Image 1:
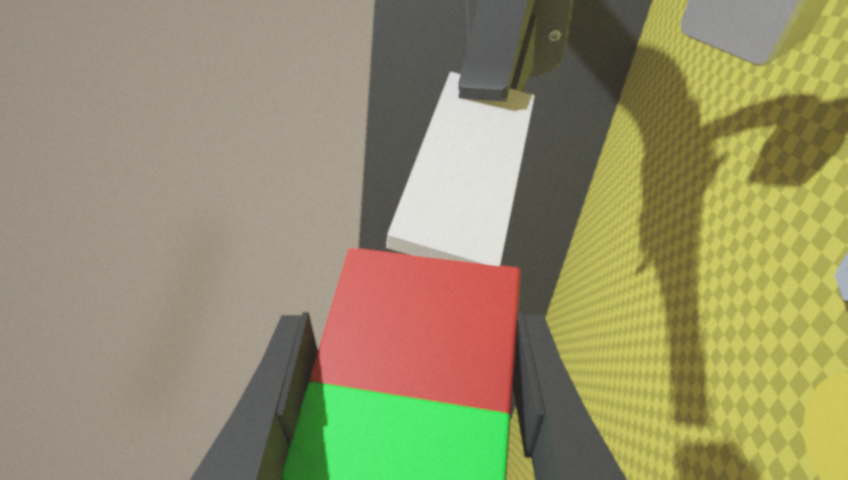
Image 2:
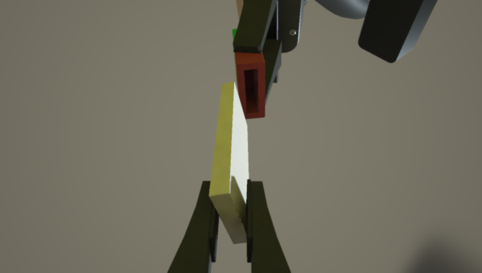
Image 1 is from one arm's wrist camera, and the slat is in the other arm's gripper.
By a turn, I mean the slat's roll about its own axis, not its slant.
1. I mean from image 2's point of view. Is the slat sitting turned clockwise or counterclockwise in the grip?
counterclockwise
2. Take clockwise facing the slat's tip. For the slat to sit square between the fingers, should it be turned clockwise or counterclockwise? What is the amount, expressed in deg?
counterclockwise, 14°
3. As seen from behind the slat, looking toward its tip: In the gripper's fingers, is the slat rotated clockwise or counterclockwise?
counterclockwise
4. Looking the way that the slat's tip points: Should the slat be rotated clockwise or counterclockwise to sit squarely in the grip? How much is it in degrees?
clockwise, 14°
